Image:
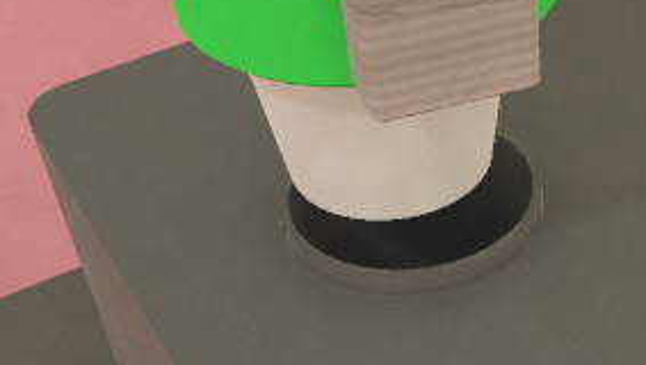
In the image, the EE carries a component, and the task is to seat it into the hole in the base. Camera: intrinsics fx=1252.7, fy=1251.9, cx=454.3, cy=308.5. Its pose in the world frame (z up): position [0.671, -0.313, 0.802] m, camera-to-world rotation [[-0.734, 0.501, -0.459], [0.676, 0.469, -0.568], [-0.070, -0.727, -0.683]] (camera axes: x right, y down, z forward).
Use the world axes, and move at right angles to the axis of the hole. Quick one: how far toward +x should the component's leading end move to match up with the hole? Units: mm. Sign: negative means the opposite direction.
-1.6

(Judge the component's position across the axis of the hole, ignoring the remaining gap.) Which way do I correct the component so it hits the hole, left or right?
right

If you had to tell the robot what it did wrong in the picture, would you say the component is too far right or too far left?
I'd say it's too far left.

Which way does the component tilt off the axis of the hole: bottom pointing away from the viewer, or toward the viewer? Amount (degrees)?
0°

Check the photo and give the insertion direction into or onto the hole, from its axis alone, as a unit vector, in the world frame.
[0.00, 0.00, -1.00]

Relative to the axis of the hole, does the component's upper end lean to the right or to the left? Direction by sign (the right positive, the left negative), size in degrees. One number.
0

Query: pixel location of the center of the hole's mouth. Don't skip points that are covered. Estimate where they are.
(410, 188)

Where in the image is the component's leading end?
(390, 155)

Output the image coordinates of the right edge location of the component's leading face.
(491, 144)

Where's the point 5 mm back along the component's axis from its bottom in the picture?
(387, 125)

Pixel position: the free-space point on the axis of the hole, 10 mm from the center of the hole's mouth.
(403, 129)

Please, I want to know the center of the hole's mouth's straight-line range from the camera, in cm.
17.5 cm

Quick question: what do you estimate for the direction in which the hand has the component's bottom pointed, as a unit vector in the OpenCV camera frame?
[0.06, 0.73, 0.68]

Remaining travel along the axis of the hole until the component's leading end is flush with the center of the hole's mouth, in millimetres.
5.8 mm

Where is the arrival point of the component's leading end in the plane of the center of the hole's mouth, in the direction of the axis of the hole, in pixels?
(395, 189)

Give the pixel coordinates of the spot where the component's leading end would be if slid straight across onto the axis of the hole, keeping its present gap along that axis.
(406, 154)
